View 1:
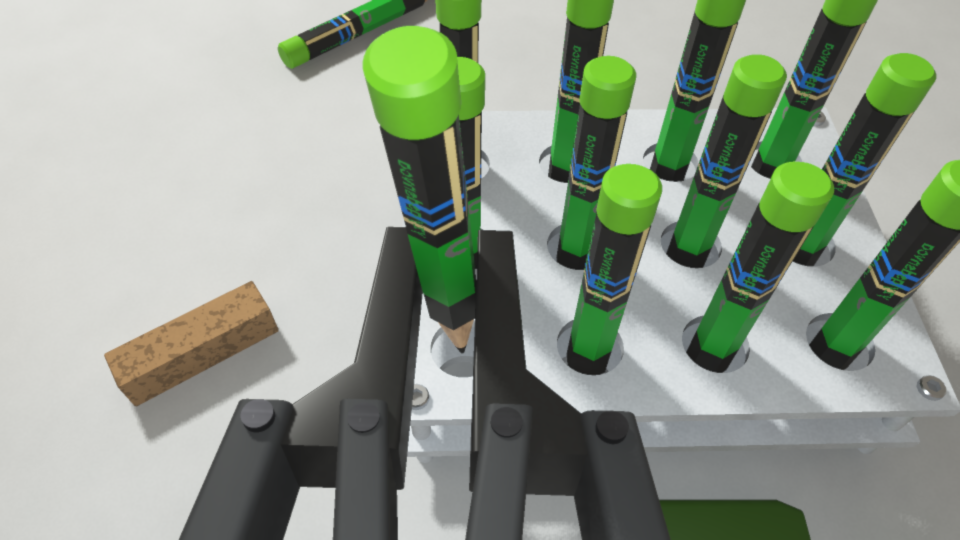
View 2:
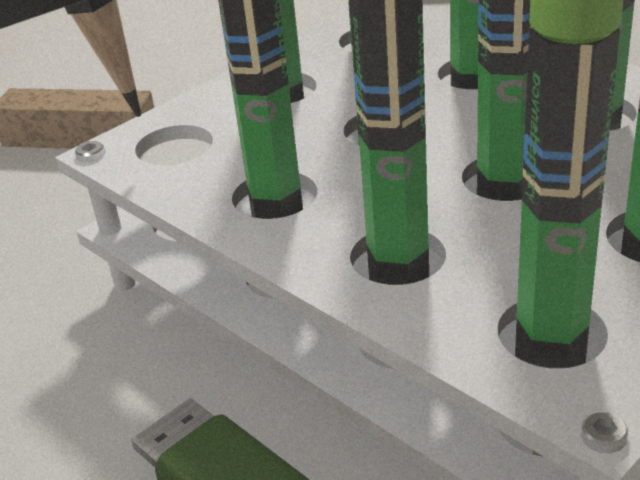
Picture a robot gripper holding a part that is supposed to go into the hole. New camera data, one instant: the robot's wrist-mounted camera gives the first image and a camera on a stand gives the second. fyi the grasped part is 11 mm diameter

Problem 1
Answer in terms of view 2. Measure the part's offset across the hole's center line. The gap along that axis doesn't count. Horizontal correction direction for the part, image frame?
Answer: right

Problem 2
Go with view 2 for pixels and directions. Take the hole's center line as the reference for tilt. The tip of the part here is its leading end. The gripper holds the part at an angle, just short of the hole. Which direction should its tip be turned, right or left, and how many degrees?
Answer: Left, 9 degrees

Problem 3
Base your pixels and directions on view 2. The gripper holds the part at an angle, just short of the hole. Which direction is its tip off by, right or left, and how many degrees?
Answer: Right, 9 degrees

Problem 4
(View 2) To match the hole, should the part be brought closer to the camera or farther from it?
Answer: Farther

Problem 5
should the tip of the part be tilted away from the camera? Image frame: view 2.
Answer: no

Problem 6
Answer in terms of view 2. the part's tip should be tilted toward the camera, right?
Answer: yes

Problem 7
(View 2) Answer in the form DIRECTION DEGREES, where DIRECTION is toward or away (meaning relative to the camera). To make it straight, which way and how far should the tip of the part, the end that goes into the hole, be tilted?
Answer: toward 2
